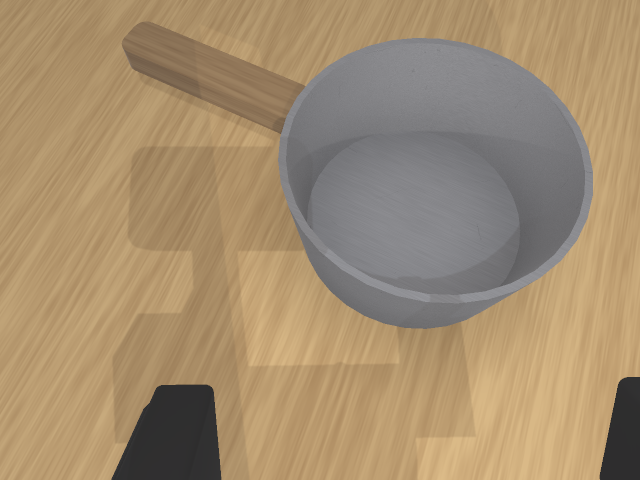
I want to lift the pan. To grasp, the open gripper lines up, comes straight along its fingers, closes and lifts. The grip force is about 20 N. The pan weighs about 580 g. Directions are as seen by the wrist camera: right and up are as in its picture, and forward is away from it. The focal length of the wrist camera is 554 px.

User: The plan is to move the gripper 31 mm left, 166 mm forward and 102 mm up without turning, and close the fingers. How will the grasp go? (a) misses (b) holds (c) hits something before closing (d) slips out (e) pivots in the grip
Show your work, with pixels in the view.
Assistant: Open fingertips: [217, 96] and [360, 95]
Their height above the table: 64 mm
Way in: clear.
The fingers overlap it by 10 mm from their tips.
Width at the pads: 17 mm
Once gripped, the pads press on it about 30° from head-on.
Weight: about 580 g
Center of mass: [409, 194]
That's more twist than the pads can resist.
Answer: e

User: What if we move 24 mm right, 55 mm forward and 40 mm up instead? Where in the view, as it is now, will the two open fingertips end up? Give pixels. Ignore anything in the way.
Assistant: [342, 218] and [589, 215]

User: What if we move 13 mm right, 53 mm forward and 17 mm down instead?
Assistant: [303, 428] and [555, 424]

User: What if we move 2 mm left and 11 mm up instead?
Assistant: [206, 373] and [594, 366]

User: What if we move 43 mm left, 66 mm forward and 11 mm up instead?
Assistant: [113, 320] and [345, 316]

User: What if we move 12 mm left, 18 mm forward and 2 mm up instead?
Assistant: [174, 395] and [502, 390]

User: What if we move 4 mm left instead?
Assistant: [195, 437] and [584, 430]

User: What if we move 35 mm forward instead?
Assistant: [245, 385] and [531, 380]
